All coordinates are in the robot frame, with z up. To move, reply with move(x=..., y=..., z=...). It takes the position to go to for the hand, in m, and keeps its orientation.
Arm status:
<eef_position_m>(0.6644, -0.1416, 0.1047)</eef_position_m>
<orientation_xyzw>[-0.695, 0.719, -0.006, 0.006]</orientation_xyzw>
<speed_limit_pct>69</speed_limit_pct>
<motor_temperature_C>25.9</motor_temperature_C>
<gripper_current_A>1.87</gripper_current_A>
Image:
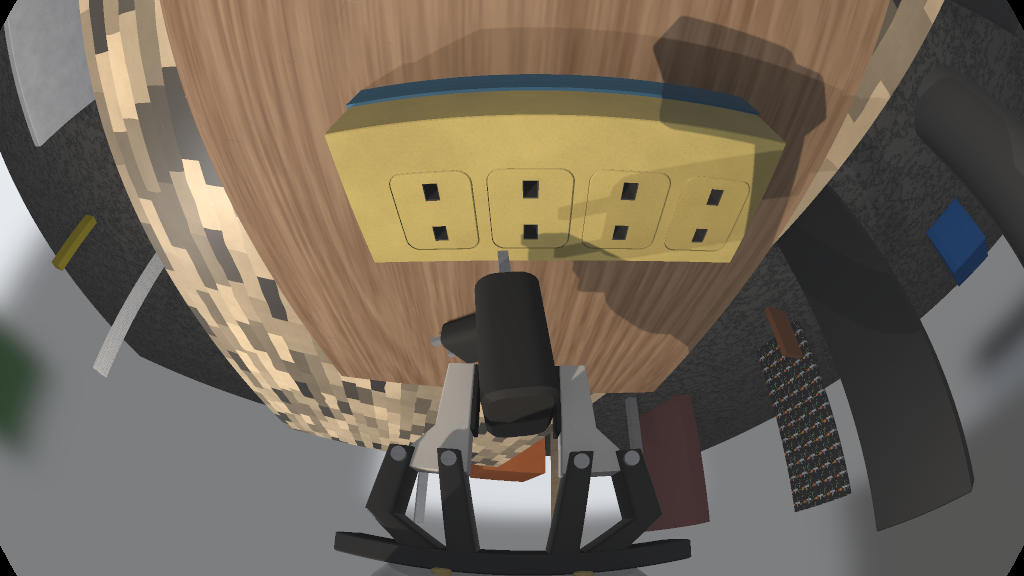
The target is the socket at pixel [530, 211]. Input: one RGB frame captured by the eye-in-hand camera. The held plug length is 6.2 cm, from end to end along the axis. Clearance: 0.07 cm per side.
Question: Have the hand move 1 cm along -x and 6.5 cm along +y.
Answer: move(x=0.6544, y=-0.0766, z=0.1047)
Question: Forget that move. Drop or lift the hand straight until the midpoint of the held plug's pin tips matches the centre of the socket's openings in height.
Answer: move(x=0.6644, y=-0.1416, z=0.0884)
